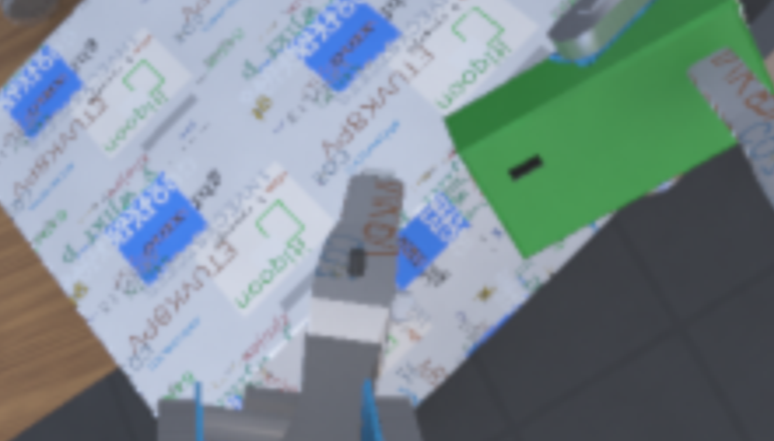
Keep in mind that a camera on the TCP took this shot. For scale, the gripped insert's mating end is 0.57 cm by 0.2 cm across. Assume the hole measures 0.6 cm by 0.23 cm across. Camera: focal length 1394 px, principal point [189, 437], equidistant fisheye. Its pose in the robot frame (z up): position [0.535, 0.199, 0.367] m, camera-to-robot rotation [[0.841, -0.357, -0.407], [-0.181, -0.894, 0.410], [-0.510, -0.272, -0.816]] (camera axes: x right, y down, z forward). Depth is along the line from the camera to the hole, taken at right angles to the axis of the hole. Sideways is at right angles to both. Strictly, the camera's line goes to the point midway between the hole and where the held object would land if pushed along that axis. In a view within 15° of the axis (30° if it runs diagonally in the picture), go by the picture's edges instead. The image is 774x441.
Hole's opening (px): [525, 167]
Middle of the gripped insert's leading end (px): [379, 174]
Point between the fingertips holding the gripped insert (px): [281, 416]
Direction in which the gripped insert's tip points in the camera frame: [0.20, -0.55, 0.81]
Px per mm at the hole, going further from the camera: 4.9
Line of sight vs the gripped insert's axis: 23°
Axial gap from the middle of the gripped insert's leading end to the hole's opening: 7.9 mm
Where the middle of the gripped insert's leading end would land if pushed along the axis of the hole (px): [372, 153]

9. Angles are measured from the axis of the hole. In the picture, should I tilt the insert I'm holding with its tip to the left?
Yes

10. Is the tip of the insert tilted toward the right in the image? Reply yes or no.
yes

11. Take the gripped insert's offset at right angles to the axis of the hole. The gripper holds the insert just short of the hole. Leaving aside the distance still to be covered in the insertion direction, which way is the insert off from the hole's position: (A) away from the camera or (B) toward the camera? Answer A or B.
B

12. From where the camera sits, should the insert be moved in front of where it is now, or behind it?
behind

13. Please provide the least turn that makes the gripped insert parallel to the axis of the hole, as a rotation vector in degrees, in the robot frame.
[10, 5, 7]

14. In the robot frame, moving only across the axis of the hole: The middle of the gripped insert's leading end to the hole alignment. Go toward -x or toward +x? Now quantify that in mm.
+x, 21.8 mm

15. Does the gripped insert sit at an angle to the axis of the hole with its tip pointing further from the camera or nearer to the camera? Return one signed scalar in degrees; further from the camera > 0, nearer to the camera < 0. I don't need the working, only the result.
9

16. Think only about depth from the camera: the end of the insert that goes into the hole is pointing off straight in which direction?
Away from the camera

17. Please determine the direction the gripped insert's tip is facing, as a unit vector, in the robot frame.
[0.03, 0.79, -0.61]

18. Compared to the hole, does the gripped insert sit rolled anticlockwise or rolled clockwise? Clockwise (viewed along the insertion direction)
Clockwise
